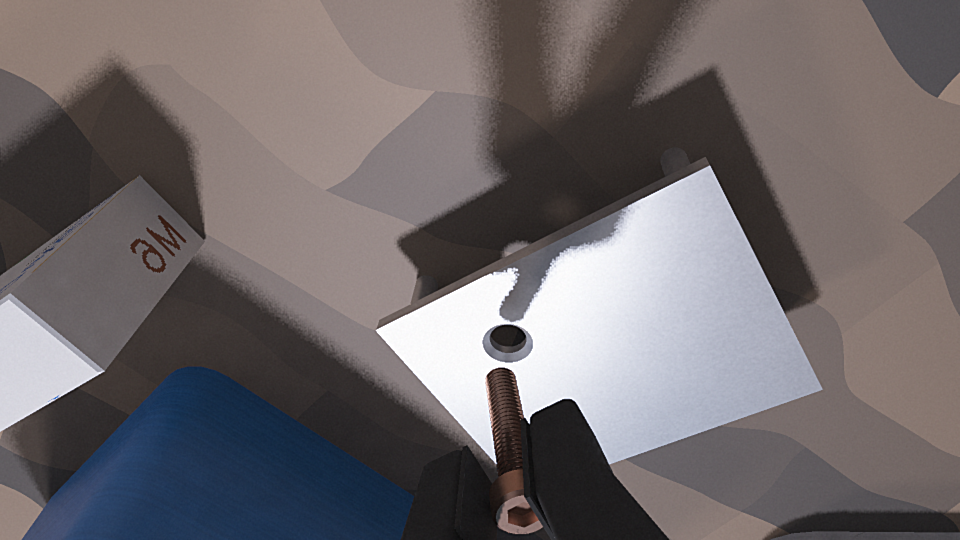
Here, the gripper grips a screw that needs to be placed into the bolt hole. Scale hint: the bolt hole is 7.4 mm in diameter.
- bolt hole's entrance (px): (507, 343)
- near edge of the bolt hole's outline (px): (508, 329)
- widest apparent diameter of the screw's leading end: 31 px
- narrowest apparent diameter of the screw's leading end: 25 px
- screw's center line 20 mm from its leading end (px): (514, 458)
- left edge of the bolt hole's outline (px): (489, 342)
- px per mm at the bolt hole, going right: 5.0
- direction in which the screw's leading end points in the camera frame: [-0.08, -0.49, 0.87]
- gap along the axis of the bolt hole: 12 mm
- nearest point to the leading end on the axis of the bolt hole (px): (505, 384)
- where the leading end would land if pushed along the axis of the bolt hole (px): (503, 338)
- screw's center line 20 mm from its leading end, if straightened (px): (494, 465)
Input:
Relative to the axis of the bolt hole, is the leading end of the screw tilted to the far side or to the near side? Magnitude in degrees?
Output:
4.7° to the far side
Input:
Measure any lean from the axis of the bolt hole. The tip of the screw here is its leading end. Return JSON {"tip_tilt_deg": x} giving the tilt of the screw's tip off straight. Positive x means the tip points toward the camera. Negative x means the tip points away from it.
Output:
{"tip_tilt_deg": -4.7}
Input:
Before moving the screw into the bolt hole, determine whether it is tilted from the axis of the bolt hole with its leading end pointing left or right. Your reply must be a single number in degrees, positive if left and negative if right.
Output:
8.8
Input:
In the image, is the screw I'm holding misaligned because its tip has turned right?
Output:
No
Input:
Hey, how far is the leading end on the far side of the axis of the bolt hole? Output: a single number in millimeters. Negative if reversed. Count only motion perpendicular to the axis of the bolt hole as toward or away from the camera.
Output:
-1
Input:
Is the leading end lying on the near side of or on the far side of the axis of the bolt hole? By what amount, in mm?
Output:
1 mm to the near side
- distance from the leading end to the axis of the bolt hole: 2 mm
